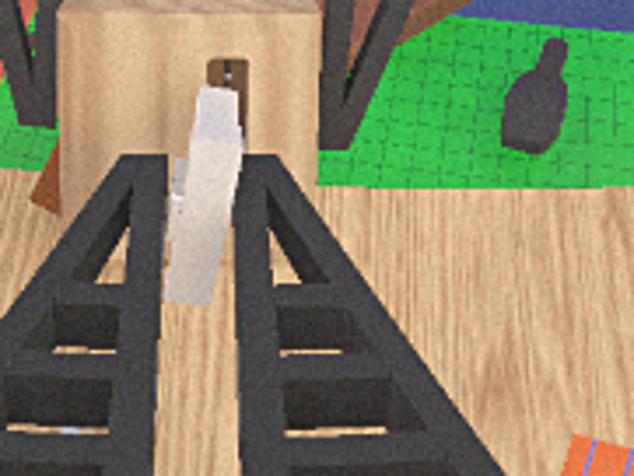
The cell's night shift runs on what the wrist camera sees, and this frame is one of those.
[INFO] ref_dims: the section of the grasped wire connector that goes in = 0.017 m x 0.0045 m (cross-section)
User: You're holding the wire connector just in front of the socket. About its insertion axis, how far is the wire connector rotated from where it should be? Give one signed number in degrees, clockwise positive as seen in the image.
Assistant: +10°
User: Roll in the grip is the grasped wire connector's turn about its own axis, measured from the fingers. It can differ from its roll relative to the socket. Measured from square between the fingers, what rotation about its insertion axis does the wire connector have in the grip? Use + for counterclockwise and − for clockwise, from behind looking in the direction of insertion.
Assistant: -10°
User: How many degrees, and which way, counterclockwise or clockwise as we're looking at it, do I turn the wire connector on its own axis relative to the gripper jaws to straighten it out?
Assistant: 10 degrees counterclockwise
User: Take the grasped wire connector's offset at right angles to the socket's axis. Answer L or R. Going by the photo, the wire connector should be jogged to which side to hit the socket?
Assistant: R
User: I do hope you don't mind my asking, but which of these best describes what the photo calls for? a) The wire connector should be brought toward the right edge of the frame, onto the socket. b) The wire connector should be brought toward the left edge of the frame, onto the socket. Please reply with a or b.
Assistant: a
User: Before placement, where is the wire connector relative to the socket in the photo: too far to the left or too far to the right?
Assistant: It's too far to the left.
